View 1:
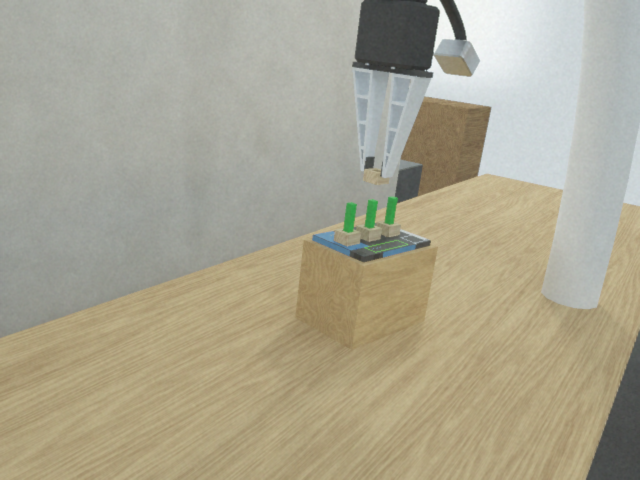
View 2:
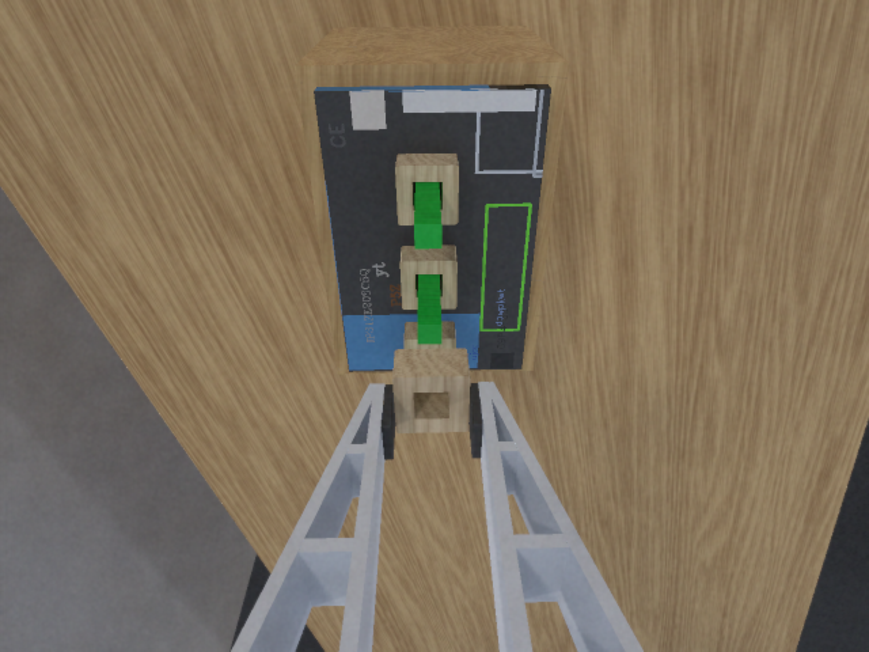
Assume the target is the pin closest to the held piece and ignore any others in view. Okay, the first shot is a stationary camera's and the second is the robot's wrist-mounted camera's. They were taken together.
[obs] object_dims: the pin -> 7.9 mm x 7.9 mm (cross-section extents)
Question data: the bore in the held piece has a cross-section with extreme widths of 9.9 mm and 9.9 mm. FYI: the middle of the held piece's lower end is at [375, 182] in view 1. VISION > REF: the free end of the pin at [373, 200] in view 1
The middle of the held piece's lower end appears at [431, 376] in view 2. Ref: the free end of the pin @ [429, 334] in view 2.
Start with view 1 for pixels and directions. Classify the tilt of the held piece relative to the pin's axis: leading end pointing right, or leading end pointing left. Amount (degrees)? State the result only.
0°

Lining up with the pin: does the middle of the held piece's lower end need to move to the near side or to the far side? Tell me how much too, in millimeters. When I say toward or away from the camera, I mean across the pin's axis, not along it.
Far side, 1 mm

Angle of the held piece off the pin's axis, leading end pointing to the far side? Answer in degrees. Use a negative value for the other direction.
0
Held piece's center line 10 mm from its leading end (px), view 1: [377, 173]
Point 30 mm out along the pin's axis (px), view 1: [377, 173]
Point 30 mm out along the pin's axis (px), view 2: [430, 397]
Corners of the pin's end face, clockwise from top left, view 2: [417, 324], [441, 324], [441, 343], [417, 344]
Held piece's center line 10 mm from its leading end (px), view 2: [431, 399]
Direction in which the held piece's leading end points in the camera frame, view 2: [-0.02, -0.57, 0.82]
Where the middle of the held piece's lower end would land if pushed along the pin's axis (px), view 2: [430, 335]
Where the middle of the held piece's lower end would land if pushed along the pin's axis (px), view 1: [373, 200]
